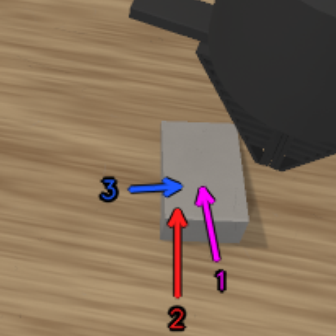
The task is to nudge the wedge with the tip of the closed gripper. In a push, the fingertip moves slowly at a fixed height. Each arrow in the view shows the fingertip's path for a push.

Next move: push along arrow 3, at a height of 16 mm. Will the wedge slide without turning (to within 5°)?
Yes.
